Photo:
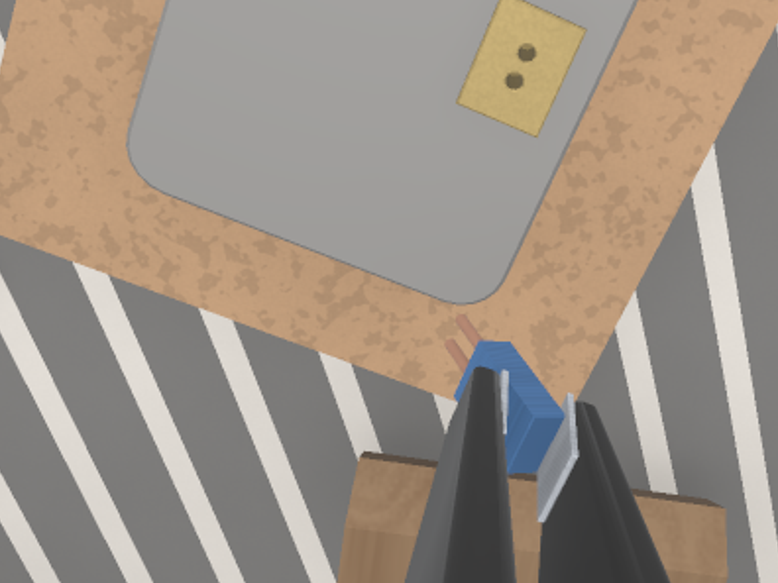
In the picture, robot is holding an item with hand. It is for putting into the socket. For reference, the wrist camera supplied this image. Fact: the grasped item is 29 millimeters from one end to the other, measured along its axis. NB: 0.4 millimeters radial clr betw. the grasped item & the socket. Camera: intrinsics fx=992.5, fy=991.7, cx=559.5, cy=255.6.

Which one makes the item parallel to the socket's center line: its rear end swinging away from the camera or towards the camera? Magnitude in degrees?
towards, 10 deg
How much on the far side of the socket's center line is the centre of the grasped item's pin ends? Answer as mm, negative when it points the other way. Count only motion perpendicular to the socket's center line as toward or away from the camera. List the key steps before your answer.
Tip at [455, 331], socket at [520, 67]
Gap along the axis ≈ 14.2 mm
Pushed straight in, it lands at [460, 294]
Its miss has a component of 231.0 px away from the camera
Scale that way ≈ 5.45 px/mm
Offset = 231.0 / 5.45 = 42.4 mm
=> 42.4
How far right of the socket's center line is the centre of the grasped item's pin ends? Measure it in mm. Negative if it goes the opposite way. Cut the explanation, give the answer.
-6.2
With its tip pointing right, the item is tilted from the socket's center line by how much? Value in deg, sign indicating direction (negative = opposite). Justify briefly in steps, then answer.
Tip at [455, 331]
20 mm back along its center line: [508, 407]
If it were straight, that would be at [446, 394]
The difference has a component of 63.9 px right
At about 6.61 px/mm, that's 63.9 / 6.61 = 9.7 mm
Its rear end leans asin(9.7 / 20) = 29° that way, so its tip points left
=> -29
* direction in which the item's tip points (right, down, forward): [-0.49, -0.54, 0.69]
